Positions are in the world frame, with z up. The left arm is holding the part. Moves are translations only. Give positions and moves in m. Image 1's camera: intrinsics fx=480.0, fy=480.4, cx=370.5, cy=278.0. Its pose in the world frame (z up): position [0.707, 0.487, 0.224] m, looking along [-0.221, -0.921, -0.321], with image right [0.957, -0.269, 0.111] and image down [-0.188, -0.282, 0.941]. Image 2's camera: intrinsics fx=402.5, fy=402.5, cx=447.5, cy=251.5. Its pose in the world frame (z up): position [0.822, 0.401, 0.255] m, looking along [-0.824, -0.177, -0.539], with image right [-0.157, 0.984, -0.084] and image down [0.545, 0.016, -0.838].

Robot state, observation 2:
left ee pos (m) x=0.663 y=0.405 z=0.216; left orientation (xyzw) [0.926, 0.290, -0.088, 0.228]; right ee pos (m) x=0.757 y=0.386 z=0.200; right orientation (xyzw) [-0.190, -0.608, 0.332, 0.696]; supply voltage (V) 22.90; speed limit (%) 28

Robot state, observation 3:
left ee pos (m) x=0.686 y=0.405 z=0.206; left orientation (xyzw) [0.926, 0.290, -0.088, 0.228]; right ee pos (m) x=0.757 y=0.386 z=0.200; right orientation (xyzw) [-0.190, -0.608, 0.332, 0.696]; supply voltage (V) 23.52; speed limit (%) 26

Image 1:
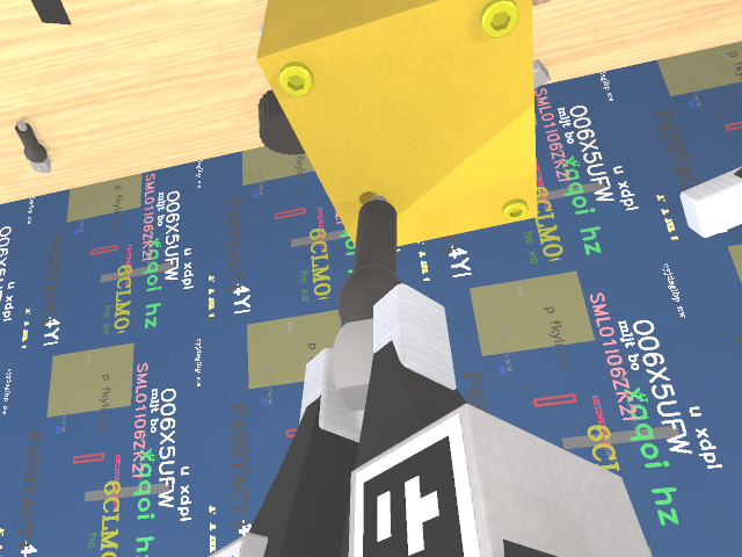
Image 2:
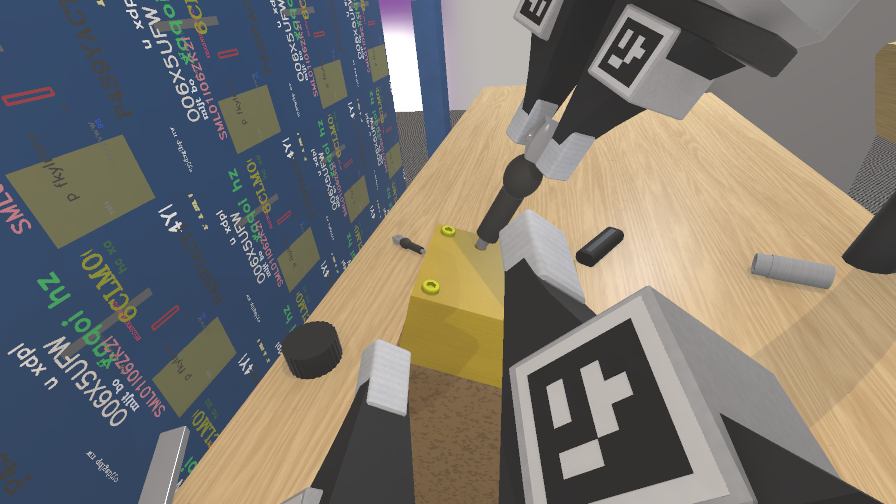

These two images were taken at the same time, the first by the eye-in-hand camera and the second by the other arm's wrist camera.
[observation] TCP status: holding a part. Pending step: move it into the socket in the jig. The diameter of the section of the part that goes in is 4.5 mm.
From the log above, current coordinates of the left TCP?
x=0.686 y=0.405 z=0.206
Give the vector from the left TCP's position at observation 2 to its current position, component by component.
x=0.023 y=0.000 z=-0.010
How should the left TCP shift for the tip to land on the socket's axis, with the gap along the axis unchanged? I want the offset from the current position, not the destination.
x=-0.002 y=0.000 z=0.000
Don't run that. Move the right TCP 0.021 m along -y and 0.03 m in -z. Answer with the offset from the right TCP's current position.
x=0.000 y=-0.021 z=-0.030
